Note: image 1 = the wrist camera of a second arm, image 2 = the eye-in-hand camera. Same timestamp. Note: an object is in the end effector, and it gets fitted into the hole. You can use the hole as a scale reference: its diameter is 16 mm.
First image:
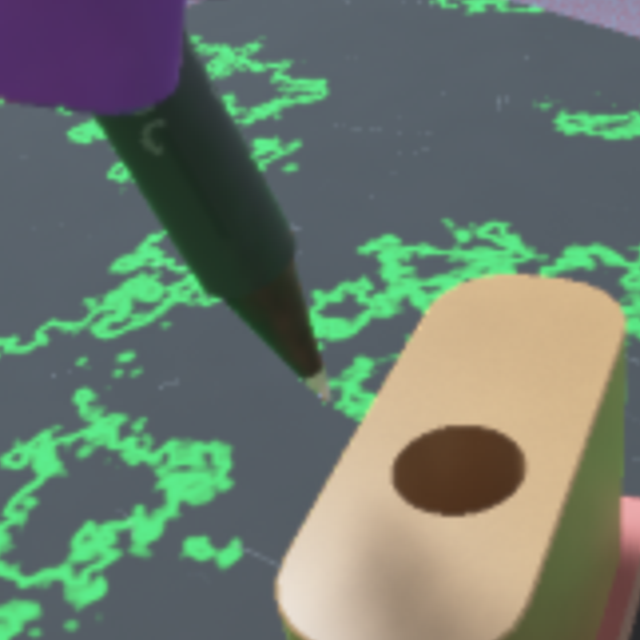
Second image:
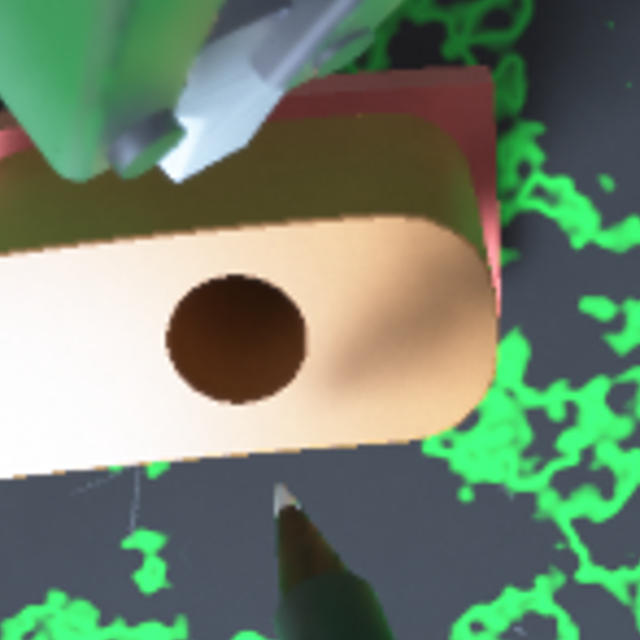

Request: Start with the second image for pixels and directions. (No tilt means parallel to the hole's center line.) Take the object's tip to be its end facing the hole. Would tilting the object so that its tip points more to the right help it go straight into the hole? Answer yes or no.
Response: yes

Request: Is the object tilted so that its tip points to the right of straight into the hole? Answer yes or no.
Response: no

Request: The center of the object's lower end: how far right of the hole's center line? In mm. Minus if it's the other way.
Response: 6.8

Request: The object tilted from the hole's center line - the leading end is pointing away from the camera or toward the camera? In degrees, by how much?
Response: Toward, 4 degrees

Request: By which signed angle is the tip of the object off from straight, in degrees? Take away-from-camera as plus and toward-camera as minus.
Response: -4°

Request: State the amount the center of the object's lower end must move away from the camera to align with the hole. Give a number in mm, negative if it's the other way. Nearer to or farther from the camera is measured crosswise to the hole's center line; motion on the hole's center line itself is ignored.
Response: -11.8

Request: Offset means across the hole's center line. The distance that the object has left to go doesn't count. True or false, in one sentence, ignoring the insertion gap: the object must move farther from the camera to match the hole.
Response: False, it must not move farther from the camera.
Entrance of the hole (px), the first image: (458, 468)
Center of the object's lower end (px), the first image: (328, 399)
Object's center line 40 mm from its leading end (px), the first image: (168, 123)
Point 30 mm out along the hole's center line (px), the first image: (434, 248)
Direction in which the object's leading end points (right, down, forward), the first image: [0.26, 0.50, 0.83]
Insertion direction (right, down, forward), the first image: [0.07, 0.68, 0.73]
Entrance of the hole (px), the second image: (236, 340)
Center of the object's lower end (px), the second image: (278, 487)
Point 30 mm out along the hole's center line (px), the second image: (213, 465)
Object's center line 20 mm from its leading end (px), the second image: (320, 599)
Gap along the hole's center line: 11.4 mm
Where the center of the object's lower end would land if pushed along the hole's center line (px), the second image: (283, 440)
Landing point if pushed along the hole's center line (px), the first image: (343, 474)

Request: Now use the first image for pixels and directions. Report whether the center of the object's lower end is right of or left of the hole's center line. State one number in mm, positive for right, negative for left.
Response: -13.5

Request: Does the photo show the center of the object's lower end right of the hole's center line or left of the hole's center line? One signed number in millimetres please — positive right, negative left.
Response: -13.5
